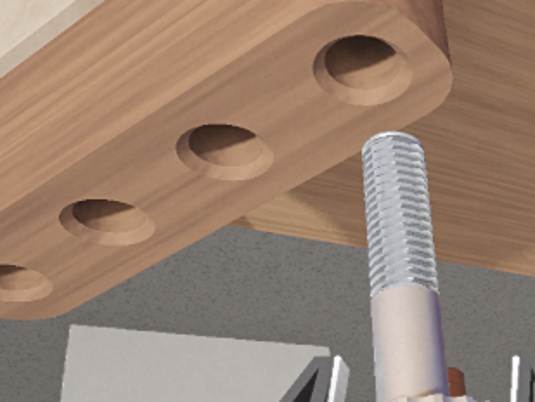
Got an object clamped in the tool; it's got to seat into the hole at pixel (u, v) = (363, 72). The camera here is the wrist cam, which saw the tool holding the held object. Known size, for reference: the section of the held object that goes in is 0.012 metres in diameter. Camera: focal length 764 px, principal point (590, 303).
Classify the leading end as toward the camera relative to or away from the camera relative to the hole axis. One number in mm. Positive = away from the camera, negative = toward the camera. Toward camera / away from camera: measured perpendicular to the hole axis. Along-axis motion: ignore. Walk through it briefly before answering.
Leading end at (393, 150), hole at (363, 72)
Gap along the axis ≈ 5.5 mm
Pushed straight in, it lands at (391, 128)
Its miss has a component of 56.4 px away from the camera
Scale that way ≈ 3.75 px/mm
Offset = 56.4 / 3.75 = 15.0 mm
=> 15.0
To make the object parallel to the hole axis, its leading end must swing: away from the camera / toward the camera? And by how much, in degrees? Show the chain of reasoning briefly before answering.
If it were straight, the object would be seen about 51° from end-on
It's seen about 50° from end-on
Its rear end leans 51 - 50 = 1° toward the camera, so its leading end points away from the camera
=> Toward, 1°
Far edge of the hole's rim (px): (366, 97)
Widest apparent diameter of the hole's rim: 76 px
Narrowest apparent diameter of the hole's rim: 53 px
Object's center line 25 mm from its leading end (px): (402, 259)
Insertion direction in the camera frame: [-0.19, -0.88, 0.44]
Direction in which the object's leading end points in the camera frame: [-0.18, -0.87, 0.46]
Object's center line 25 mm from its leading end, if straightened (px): (403, 260)
